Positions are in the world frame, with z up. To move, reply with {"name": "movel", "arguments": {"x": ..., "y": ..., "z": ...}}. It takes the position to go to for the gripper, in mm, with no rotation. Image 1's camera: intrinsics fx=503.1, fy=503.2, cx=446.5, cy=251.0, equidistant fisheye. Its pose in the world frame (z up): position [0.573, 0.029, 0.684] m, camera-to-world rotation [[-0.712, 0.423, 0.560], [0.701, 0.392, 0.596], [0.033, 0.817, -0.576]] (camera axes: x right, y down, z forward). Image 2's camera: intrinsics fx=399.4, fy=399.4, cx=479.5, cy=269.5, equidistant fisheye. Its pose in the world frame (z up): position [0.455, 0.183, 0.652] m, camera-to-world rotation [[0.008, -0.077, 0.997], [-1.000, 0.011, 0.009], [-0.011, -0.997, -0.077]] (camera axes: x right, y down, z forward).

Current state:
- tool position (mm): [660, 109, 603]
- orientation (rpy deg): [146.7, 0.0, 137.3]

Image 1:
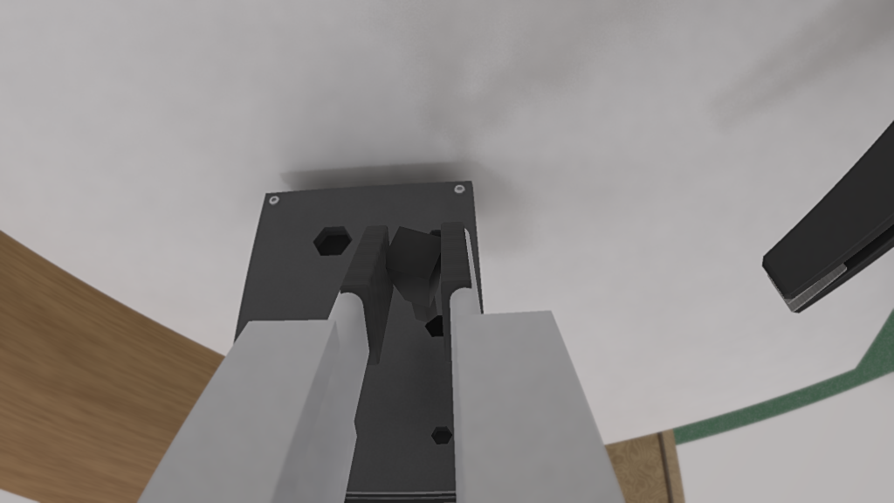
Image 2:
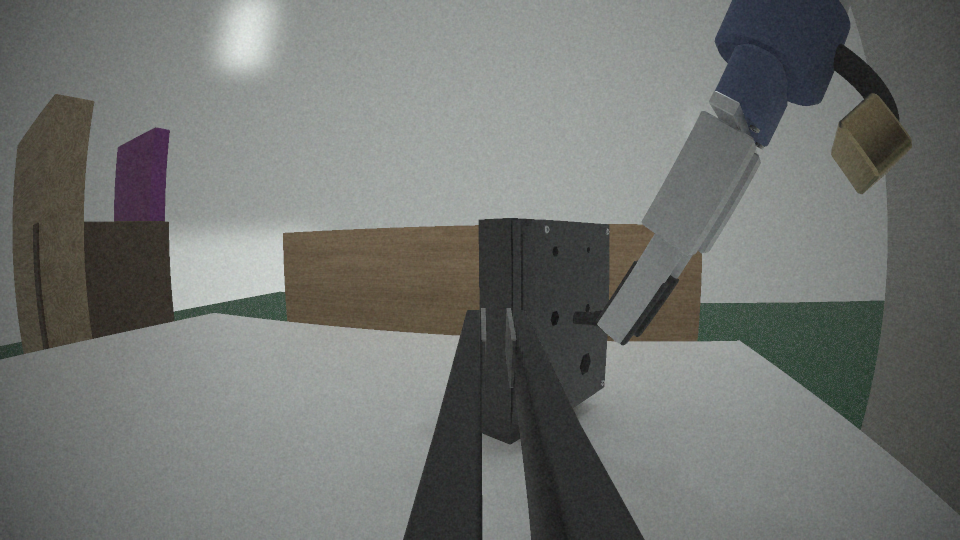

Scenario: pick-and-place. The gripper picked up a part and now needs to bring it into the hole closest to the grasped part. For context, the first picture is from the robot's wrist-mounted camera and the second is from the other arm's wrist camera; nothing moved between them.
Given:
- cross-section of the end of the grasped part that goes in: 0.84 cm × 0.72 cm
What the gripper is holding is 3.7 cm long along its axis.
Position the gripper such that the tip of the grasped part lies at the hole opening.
{"name": "movel", "arguments": {"x": 666, "y": 120, "z": 602}}
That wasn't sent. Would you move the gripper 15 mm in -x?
{"name": "movel", "arguments": {"x": 645, "y": 109, "z": 603}}
